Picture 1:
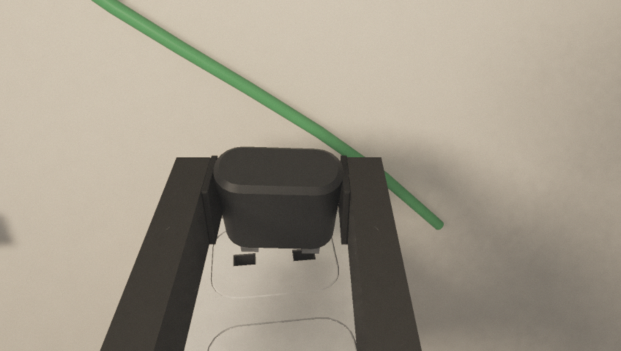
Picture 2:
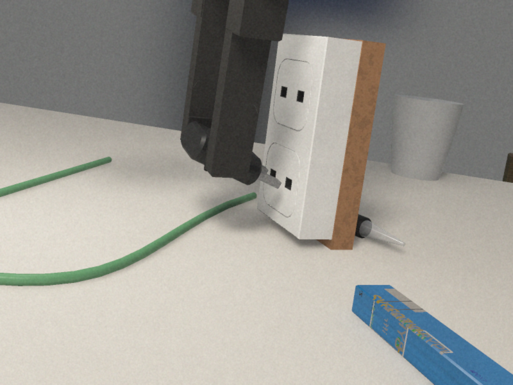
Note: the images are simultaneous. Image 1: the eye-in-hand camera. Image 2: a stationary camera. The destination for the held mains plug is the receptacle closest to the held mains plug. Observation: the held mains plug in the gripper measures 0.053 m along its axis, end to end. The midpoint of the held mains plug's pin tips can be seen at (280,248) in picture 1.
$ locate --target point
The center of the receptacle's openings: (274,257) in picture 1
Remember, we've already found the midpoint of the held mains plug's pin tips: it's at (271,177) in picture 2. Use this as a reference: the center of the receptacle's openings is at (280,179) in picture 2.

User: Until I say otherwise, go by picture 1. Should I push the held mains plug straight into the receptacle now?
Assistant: No. Swing the held mains plug's rear end 21 deg farther from the camera, pivoting on its tip. Roll it 7 deg counterclockwise, as seen from its rear end. Move the held mains plug 2.5 mm left. Then guide it straight in.
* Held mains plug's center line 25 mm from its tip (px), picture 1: (279,215)
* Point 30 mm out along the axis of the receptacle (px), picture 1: (270,193)
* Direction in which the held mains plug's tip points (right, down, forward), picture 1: [-0.04, 0.55, 0.83]
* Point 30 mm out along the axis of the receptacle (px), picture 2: (230,176)
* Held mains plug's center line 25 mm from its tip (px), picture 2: (234,159)
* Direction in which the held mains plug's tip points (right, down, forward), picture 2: [0.82, 0.38, 0.44]
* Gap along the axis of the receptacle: 4.3 mm
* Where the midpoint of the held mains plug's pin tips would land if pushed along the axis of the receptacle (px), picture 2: (278,177)
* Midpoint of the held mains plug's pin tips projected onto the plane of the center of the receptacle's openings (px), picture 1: (280,256)
